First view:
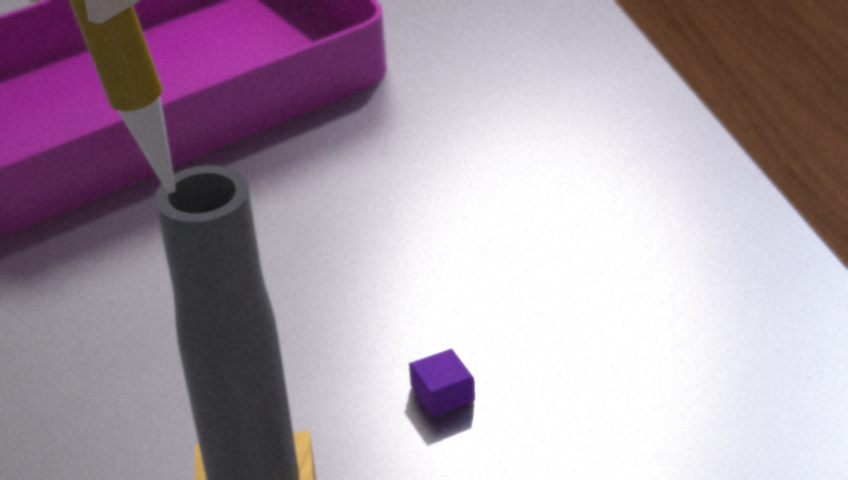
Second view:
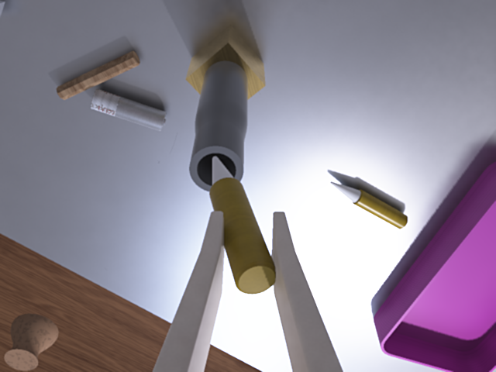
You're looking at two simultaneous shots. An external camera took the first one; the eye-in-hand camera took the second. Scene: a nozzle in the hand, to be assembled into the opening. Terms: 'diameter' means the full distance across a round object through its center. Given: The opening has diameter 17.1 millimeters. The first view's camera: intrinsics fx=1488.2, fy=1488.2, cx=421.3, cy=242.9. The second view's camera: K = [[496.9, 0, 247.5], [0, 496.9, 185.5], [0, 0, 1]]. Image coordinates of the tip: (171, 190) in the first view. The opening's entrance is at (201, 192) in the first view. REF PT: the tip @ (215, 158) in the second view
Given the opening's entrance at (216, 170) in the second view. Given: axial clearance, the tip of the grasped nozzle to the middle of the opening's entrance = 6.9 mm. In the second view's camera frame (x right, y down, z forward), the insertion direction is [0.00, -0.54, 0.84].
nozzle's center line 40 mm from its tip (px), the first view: (116, 42)
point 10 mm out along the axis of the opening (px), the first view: (195, 160)
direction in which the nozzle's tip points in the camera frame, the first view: [0.23, 0.83, 0.50]
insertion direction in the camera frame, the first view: [0.05, 0.78, 0.62]
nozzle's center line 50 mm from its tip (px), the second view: (240, 232)
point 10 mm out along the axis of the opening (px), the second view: (215, 182)
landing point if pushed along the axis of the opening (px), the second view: (215, 150)
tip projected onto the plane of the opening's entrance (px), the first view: (175, 213)

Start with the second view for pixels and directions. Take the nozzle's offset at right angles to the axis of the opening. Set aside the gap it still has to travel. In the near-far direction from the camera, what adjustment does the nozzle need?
Move it farther from the camera.

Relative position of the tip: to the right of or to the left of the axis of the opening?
left

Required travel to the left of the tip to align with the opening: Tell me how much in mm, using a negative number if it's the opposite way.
-1
